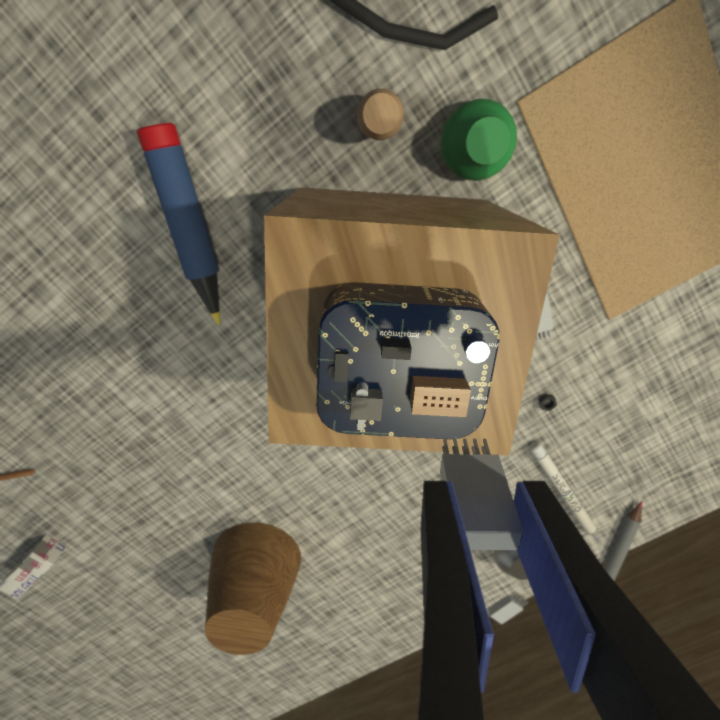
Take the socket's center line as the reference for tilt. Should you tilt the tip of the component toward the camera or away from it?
away

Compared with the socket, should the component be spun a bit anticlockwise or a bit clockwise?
clockwise

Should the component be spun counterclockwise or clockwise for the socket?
Clockwise

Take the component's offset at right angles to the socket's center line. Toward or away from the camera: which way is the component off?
Toward the camera

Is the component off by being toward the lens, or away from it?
Toward the lens, 4.5 mm.

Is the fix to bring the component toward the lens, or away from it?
Away from the lens, 4.5 mm.

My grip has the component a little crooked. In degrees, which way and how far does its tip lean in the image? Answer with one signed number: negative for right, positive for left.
-4°

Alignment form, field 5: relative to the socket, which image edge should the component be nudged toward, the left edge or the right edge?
Left edge
